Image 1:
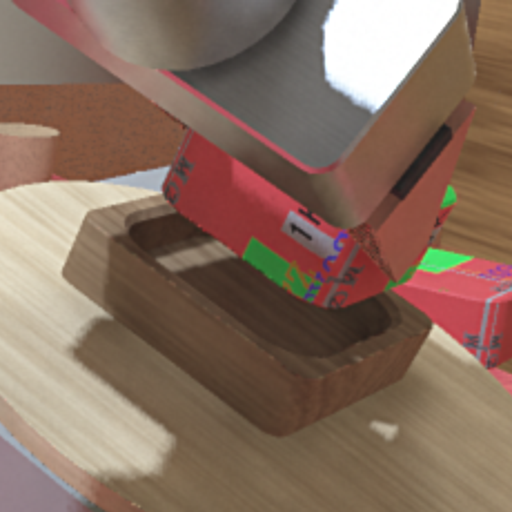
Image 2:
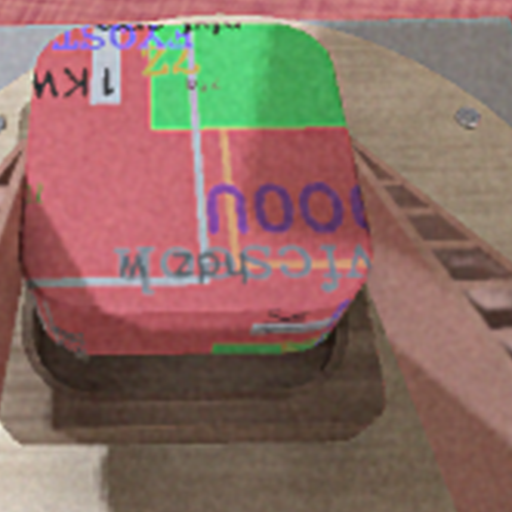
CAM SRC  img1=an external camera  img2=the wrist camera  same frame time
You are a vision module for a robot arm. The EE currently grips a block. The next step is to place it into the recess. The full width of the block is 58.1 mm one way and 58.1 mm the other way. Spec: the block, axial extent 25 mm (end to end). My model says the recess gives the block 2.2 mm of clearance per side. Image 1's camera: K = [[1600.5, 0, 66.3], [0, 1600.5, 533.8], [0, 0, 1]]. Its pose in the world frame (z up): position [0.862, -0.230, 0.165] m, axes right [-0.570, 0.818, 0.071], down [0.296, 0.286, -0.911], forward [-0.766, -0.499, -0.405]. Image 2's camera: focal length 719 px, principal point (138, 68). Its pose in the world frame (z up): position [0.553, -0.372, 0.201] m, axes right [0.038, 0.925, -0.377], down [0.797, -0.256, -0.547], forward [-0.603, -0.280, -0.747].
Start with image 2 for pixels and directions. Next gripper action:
It's lined up and straight, so guide it straight in.
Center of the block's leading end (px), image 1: (287, 234)
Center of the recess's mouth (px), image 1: (266, 270)
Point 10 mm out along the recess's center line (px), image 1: (282, 237)
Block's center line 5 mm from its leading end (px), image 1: (296, 217)
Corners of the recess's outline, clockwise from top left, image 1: (111, 222), (237, 191), (411, 314), (300, 362)
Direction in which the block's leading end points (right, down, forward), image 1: [-0.36, 0.74, 0.57]
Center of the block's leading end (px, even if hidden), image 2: (183, 208)
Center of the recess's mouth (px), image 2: (180, 236)
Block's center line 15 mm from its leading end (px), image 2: (186, 173)
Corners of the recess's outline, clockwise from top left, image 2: (46, 117), (302, 113), (351, 386), (25, 392)
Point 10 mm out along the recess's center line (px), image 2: (182, 216)
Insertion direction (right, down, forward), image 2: [0.01, 0.59, 0.80]
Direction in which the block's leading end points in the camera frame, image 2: [0.01, 0.60, 0.80]
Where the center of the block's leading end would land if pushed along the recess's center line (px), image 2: (181, 230)
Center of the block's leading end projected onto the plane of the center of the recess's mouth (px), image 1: (269, 269)
